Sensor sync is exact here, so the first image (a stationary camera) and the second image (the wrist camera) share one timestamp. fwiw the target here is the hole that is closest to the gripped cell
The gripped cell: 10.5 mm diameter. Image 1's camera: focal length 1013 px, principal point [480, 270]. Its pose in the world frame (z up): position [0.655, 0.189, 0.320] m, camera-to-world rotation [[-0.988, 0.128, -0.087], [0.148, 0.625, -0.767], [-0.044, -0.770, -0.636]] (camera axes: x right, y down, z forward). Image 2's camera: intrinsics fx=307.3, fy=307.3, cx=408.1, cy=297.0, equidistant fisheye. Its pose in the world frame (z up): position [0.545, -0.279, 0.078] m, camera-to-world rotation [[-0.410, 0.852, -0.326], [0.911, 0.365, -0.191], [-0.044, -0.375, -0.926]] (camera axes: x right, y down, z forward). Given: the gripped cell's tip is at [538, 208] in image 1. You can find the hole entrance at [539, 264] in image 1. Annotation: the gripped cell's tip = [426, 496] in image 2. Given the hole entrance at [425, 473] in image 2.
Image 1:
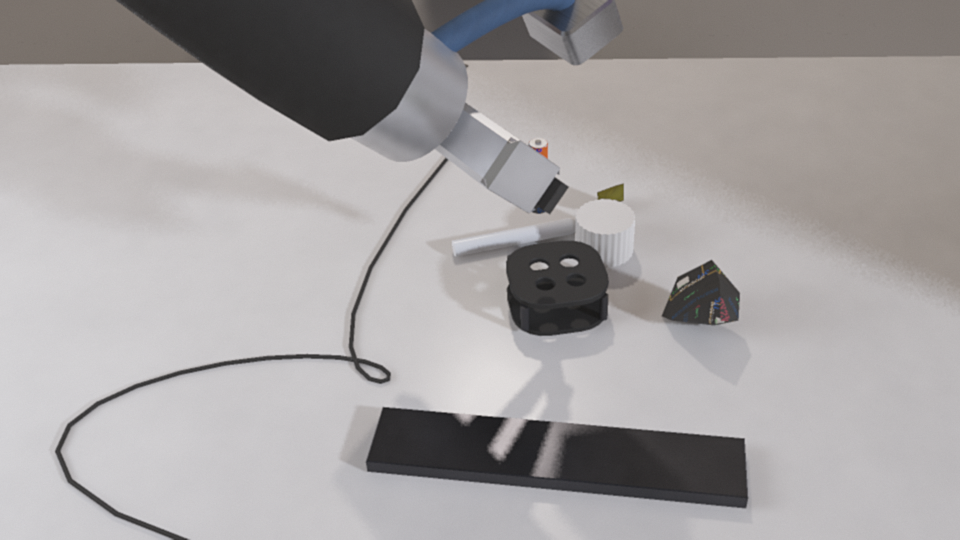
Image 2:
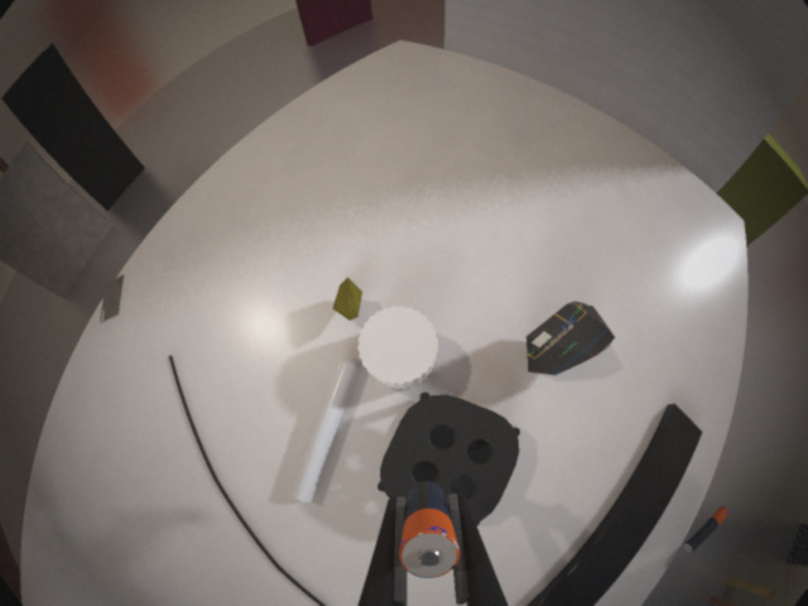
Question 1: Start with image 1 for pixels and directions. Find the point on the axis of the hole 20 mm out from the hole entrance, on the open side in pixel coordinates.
[539, 237]

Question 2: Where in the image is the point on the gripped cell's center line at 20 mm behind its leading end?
[538, 179]

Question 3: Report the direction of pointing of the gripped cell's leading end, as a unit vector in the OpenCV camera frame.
[0.05, 0.77, 0.64]

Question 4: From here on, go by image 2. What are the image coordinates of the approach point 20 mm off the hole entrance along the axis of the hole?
[425, 483]

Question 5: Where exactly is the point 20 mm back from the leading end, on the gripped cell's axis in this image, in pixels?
[427, 516]

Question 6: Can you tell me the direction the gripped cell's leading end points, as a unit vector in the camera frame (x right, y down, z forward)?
[0.04, 0.37, 0.93]

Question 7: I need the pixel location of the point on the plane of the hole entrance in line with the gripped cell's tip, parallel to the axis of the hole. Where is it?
[425, 473]

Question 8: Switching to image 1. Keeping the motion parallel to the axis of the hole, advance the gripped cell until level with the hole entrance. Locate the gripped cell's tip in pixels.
[539, 264]

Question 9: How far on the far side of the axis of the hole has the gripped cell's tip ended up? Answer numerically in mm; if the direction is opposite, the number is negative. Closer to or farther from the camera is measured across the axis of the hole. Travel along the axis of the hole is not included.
0.0

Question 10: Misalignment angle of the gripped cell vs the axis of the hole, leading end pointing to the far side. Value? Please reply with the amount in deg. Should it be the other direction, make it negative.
0

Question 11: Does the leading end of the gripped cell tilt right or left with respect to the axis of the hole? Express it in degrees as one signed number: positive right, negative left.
0

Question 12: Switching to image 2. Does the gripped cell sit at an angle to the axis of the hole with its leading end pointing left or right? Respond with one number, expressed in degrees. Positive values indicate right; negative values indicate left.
0

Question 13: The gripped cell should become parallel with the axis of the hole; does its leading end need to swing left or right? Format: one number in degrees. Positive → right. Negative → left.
0
